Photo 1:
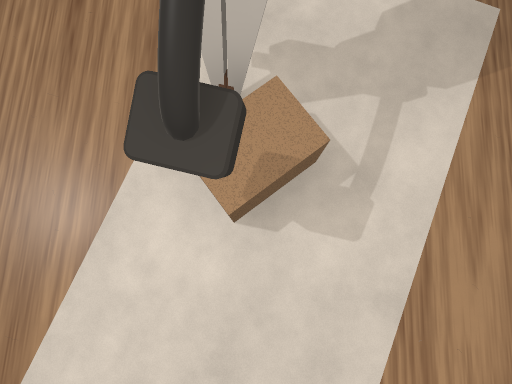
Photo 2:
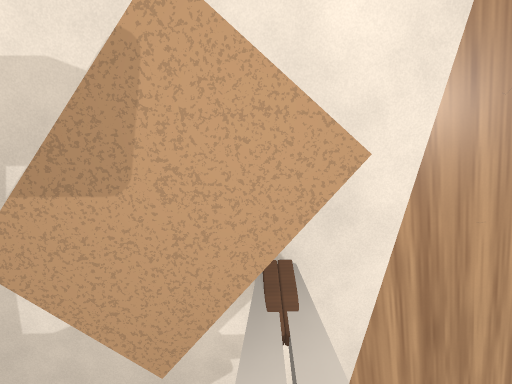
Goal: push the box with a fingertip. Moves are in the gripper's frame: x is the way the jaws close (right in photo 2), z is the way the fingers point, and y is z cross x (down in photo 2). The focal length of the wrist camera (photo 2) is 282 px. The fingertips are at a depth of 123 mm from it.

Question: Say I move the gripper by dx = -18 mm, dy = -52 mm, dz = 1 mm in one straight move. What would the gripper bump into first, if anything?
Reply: The box
